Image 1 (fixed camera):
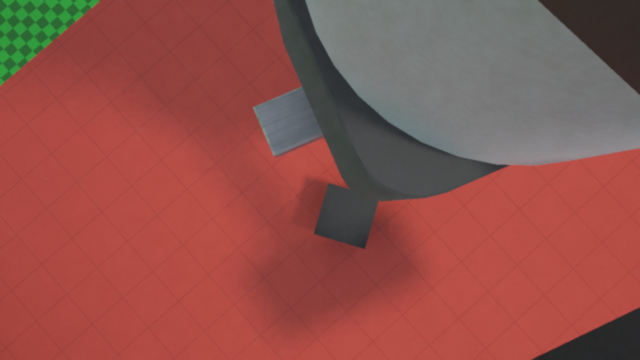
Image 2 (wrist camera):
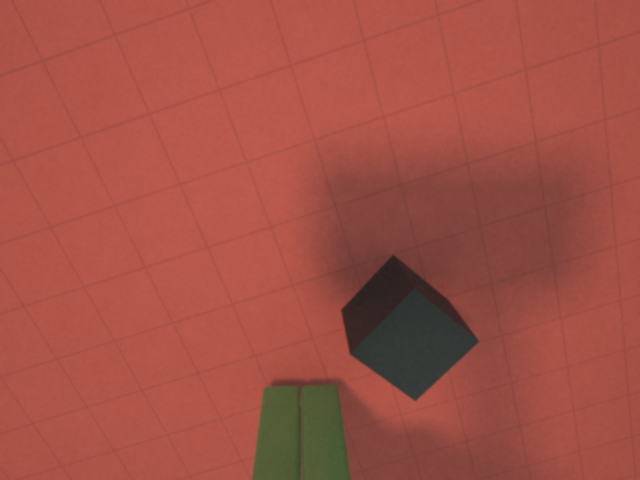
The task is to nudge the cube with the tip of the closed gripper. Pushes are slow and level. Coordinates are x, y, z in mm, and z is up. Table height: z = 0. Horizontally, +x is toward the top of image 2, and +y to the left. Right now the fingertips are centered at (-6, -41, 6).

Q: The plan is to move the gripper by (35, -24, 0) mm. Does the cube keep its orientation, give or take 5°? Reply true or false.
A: false

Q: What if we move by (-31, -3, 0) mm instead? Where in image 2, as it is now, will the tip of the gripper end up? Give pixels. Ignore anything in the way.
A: (310, 475)

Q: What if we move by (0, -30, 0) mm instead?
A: (396, 397)
